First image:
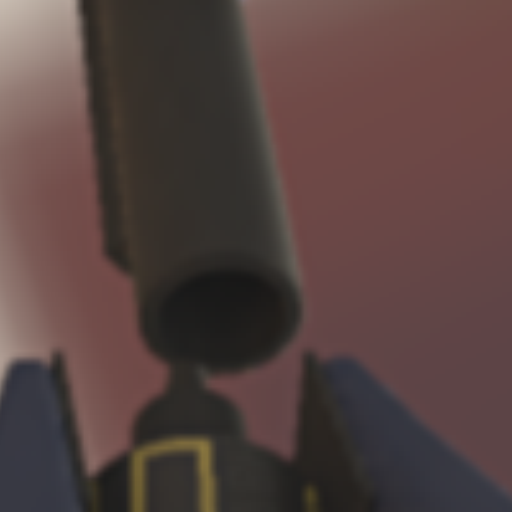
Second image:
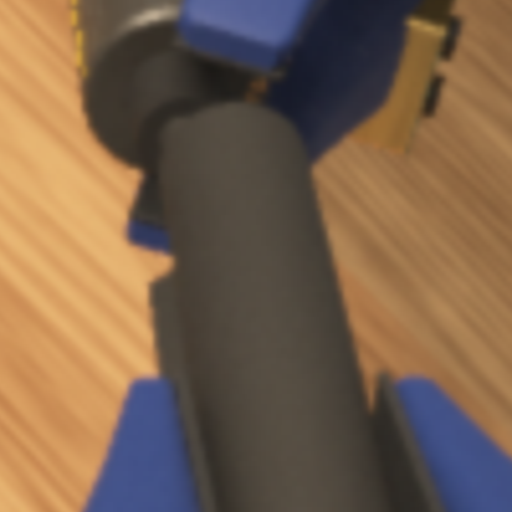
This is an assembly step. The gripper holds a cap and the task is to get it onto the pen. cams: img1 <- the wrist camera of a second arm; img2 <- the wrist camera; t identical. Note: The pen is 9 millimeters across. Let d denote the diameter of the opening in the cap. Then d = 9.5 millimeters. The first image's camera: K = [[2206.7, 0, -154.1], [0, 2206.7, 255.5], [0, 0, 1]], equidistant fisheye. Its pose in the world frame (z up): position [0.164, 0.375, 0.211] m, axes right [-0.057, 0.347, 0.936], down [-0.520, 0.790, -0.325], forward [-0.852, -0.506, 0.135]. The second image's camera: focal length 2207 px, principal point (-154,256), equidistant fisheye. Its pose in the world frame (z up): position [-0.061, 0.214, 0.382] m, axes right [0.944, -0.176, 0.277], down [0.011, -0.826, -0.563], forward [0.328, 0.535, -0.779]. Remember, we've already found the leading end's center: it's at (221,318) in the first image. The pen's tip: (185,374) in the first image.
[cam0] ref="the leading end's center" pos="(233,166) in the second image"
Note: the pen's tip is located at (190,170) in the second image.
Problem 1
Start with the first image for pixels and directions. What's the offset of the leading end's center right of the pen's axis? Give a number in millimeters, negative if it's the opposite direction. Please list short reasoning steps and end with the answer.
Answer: Leading end at (221,318), pen at (185,374)
Gap along the axis ≈ 3.1 mm
Pushed straight on, it lands at (224,348)
Its miss has a component of 40.7 px right
Scale that way ≈ 14.06 px/mm
Offset = 40.7 / 14.06 = 2.9 mm
Answer: 2.9
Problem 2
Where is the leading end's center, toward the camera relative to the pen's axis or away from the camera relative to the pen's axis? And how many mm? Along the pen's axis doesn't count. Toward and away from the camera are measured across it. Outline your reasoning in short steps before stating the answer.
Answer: The first image: leading end at (221,318), pen at (185,374)
The second image: leading end at (233,166), pen at (190,170)
Let g be the gap along the axis, d the offset away from the first image's camera, and s the offset to the right in the first image
s ≈ 2.9 mm
In the first image it looks 3.8 mm out along the axis: 0.69 g - 0.73 d + 0.01 s = 3.8
In the second image it looks 3.4 mm across the axis (right is positive): -0.85 d + 0.53 s = 3.4
Solving: g = 3.1 mm, d = -2.2 mm
Answer: 2.2 mm toward
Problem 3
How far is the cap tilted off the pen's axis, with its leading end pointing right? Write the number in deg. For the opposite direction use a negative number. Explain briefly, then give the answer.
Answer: Leading end at (221,318)
30 mm back along its center line: (181,73)
If it were straight, that would be at (199,74)
The difference has a component of 17.1 px left
At about 12.14 px/mm, that's 17.1 / 12.14 = 1.4 mm
Its tail end leans asin(1.4 / 30) = 3° that way, so its leading end points right
Answer: 3
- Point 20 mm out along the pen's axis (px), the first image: (173,198)
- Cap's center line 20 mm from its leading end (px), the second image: (260,304)
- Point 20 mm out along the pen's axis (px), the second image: (215,295)
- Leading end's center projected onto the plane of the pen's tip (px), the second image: (228,149)
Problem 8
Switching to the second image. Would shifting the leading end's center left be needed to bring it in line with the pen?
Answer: Yes
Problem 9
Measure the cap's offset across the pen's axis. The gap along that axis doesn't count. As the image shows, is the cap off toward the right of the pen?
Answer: Yes
